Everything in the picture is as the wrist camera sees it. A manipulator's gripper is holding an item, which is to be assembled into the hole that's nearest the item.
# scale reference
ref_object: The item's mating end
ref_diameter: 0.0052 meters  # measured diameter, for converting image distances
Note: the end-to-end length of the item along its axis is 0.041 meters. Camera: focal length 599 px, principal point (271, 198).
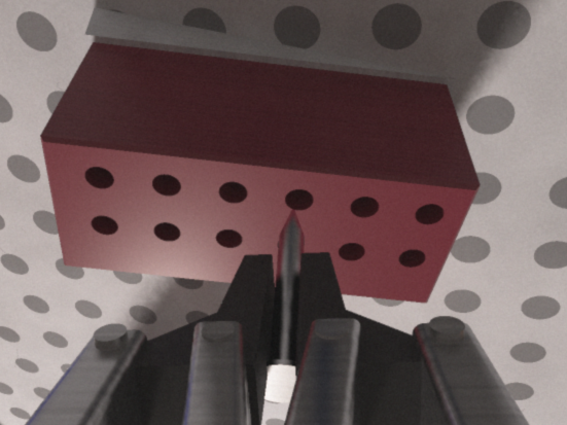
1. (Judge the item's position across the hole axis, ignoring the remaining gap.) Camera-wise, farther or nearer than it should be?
Nearer

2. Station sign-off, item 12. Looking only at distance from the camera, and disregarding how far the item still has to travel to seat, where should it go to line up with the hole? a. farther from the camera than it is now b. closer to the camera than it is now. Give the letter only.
a

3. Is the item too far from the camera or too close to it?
Too close to the camera, by 3.5 mm.

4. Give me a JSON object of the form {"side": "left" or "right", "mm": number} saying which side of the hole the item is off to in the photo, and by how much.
{"side": "left", "mm": 1.2}
